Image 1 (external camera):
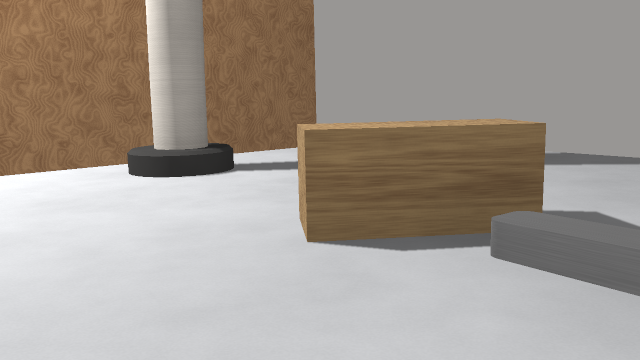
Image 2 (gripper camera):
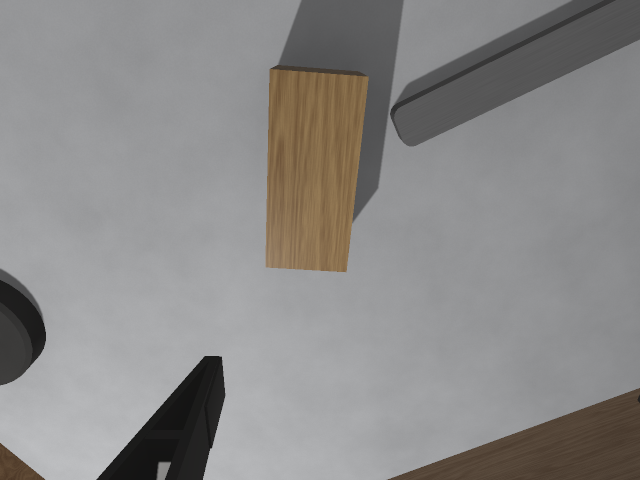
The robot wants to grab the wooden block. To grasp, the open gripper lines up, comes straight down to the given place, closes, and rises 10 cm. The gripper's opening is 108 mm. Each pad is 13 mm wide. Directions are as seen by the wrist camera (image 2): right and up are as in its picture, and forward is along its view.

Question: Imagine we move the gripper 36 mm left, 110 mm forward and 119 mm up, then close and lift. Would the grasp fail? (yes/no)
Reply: no

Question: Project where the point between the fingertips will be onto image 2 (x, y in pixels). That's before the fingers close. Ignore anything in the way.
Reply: (307, 76)

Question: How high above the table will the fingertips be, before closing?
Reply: 29 mm

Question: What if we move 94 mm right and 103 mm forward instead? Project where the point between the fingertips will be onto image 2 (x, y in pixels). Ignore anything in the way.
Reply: (567, 310)

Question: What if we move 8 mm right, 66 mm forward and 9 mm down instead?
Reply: (410, 346)

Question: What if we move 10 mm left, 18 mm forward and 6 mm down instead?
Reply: (385, 377)

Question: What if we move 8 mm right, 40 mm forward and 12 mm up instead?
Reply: (428, 307)

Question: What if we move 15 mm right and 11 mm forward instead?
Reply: (480, 366)

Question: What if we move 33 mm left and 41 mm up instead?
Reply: (308, 219)
